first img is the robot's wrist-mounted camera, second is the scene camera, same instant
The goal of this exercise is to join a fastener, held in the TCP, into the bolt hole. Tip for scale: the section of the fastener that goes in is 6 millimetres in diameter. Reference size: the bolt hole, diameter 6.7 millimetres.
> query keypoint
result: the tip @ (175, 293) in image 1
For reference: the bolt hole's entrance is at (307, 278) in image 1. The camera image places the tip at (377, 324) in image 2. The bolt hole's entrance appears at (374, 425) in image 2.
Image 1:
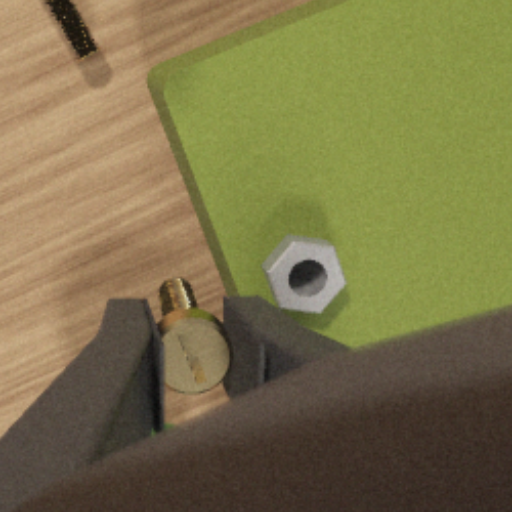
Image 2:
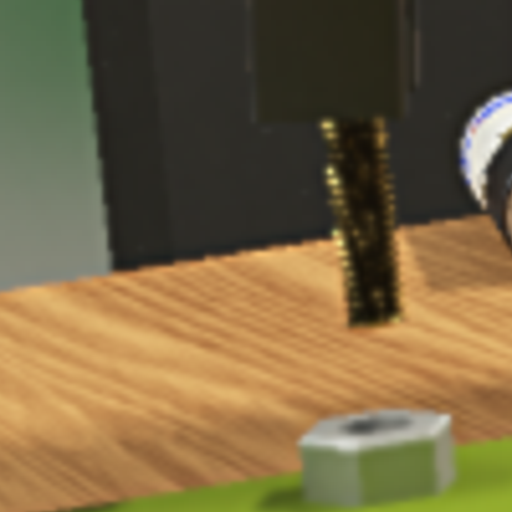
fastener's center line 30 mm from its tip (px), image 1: (192, 357)
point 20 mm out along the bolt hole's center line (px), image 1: (339, 310)
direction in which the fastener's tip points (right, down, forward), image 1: [0.04, -0.27, 0.96]
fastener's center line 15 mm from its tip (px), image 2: (357, 159)
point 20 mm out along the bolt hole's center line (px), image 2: (354, 194)
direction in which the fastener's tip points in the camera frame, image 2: [0.13, 0.91, 0.38]
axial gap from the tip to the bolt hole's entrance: 4 mm
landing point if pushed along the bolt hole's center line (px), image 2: (381, 372)
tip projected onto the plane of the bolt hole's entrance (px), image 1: (172, 286)
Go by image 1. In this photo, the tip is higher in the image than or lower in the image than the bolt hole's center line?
lower
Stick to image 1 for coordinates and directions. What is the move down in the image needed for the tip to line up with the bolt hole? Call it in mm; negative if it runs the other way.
-2
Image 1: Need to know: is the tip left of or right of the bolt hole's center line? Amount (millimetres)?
left, 23 mm
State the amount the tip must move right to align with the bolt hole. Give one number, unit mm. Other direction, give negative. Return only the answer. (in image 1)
23
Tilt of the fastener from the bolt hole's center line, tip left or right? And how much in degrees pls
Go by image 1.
right, 2°
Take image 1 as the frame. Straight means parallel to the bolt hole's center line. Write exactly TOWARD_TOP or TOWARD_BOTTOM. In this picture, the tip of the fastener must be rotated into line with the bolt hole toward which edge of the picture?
TOWARD_BOTTOM
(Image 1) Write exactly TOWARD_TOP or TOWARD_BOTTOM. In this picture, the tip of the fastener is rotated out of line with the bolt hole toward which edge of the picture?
TOWARD_TOP
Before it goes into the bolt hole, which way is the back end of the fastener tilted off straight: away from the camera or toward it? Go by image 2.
The back end is tilted 2° away from the camera.
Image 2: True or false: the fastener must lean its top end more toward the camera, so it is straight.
True
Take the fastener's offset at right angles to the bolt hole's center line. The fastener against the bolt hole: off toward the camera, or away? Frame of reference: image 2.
away
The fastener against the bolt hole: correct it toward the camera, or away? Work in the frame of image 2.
toward the camera
